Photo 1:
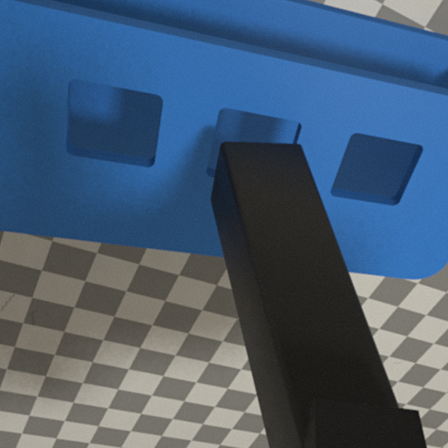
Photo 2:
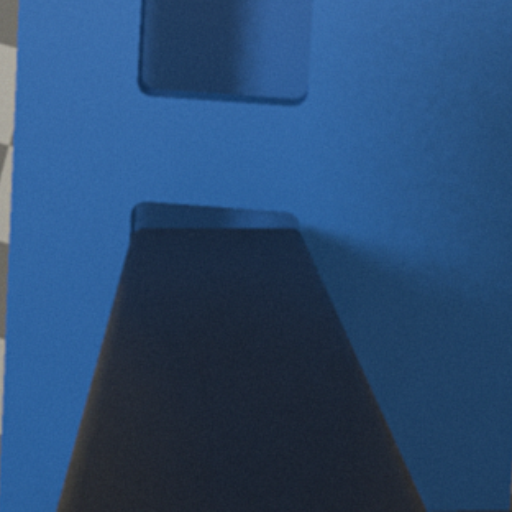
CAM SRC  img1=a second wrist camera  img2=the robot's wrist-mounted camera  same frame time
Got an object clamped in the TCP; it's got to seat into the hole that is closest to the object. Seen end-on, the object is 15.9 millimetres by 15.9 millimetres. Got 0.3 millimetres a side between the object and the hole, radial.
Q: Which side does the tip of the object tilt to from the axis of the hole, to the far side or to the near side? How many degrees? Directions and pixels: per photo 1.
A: 8° to the near side

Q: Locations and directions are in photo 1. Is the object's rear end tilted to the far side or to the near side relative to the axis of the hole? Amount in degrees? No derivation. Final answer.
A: 8° to the far side
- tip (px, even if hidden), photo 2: (216, 314)

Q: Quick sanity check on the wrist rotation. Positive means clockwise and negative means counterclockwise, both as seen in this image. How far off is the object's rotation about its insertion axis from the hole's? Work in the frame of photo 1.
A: -3°

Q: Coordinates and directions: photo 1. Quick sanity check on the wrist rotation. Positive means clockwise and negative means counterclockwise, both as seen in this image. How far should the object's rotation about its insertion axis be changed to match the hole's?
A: 3°
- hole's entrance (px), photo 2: (211, 289)
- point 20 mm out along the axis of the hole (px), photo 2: (188, 387)

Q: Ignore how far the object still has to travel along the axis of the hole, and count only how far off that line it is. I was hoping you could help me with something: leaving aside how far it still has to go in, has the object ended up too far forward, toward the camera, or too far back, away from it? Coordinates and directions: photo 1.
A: back

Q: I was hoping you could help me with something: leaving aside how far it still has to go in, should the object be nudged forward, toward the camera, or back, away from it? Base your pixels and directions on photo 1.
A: forward
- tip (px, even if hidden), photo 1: (254, 170)
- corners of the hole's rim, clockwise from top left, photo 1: (219, 106), (303, 122), (283, 188), (205, 176)
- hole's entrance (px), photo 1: (253, 150)
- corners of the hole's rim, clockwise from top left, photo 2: (131, 200), (300, 212), (291, 379), (123, 365)
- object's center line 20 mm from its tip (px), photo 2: (220, 380)

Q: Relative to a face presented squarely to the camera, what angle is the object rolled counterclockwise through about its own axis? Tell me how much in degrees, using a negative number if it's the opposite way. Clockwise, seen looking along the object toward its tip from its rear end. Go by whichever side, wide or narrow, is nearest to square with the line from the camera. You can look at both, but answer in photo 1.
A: -23
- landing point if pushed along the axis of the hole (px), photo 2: (221, 289)
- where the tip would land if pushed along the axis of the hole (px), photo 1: (252, 154)

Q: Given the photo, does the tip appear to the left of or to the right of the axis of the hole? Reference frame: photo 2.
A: right
